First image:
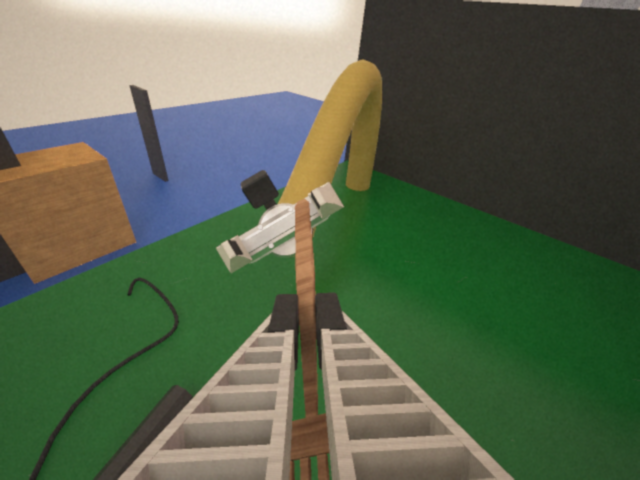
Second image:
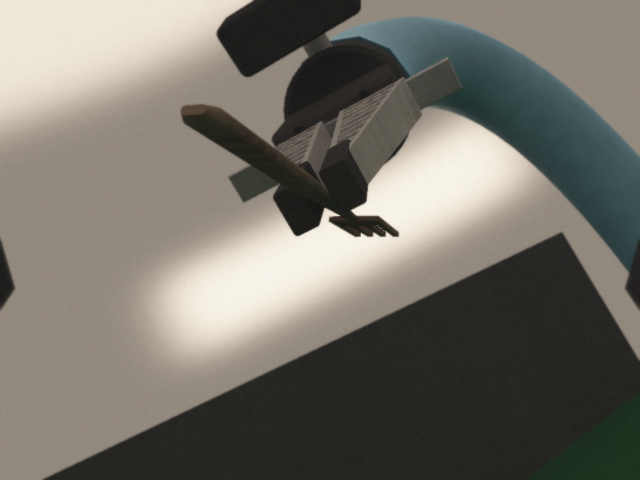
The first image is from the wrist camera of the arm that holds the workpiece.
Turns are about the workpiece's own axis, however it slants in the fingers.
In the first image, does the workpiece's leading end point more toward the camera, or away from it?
Away
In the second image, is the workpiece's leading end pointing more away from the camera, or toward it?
Toward
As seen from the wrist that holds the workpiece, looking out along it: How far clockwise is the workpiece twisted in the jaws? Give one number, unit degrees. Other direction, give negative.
-24.8
